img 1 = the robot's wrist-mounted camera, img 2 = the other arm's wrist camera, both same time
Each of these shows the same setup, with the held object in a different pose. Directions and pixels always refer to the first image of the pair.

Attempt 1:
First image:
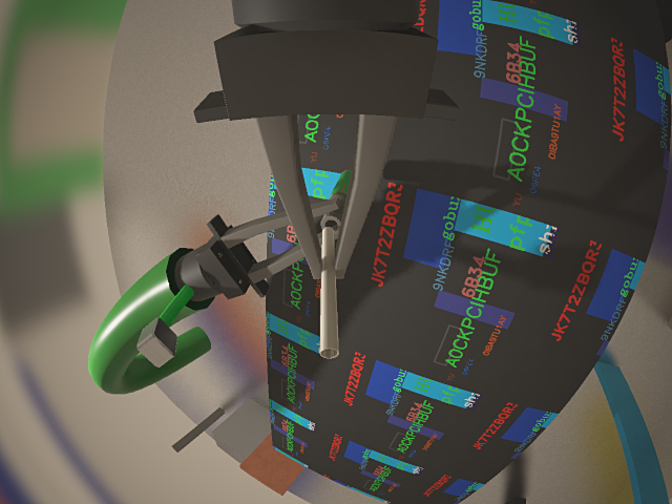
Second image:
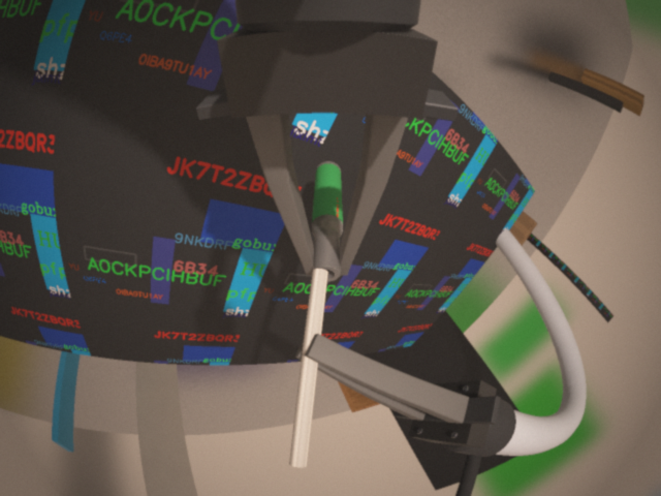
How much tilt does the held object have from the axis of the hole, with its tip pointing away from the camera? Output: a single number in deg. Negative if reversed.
4
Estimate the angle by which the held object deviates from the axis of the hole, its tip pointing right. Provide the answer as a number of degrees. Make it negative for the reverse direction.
-11
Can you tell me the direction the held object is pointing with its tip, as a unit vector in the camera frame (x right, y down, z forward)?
[-0.03, -0.57, 0.82]

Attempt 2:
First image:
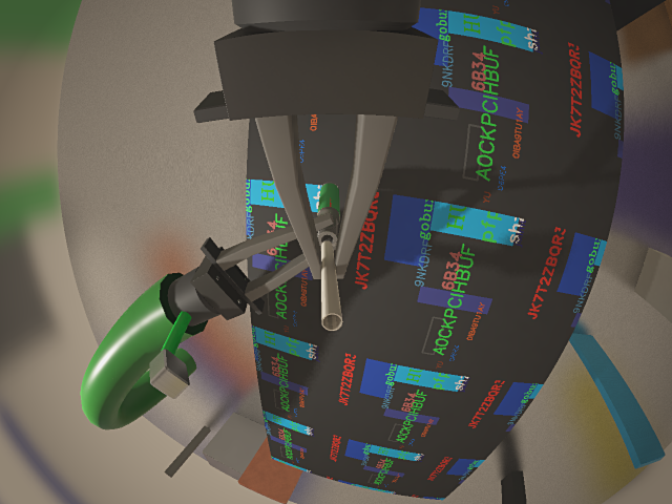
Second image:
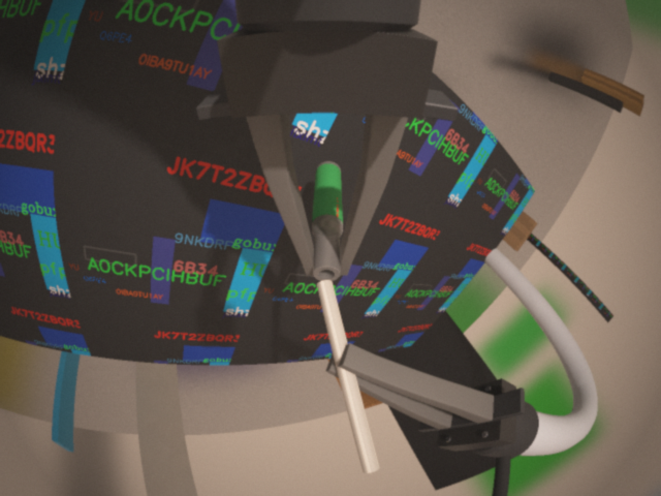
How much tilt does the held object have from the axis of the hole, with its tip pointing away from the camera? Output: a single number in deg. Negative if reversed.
16
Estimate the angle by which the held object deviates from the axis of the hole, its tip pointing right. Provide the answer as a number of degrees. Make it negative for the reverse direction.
-2
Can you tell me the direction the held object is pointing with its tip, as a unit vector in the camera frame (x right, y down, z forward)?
[-0.05, -0.31, 0.95]

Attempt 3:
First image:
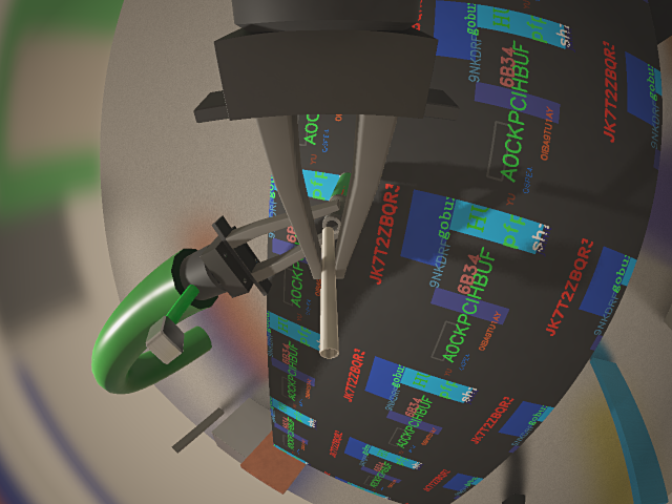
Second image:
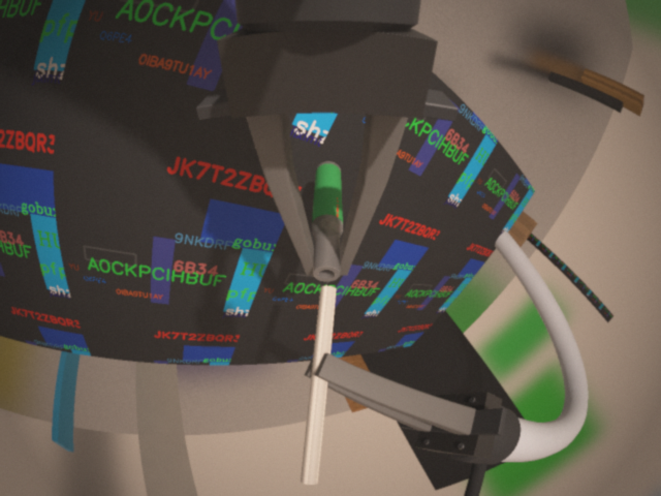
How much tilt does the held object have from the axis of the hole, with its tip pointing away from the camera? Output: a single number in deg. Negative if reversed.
4
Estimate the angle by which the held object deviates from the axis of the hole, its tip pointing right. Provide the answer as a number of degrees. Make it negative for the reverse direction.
-10
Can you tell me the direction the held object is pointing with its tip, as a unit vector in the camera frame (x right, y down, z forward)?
[-0.03, -0.57, 0.82]
